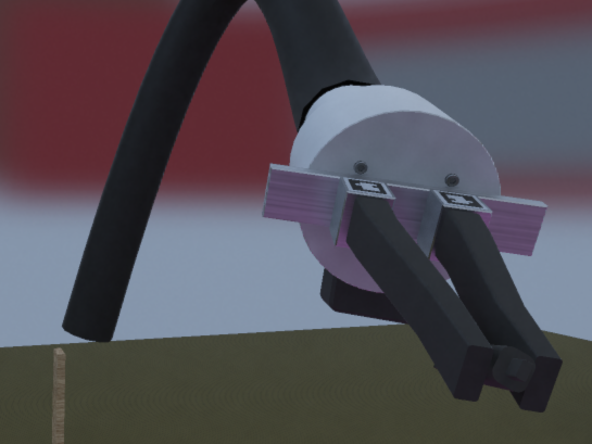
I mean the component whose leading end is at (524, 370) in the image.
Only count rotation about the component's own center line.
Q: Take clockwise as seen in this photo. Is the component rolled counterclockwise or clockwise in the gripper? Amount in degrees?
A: 22° clockwise
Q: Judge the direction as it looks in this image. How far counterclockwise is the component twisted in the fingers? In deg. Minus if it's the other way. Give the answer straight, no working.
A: -22
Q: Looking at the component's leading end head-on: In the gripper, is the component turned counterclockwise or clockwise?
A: Clockwise
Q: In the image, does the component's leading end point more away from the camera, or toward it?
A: Toward
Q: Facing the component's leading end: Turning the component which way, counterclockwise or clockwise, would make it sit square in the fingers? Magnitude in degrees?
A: 22° counterclockwise
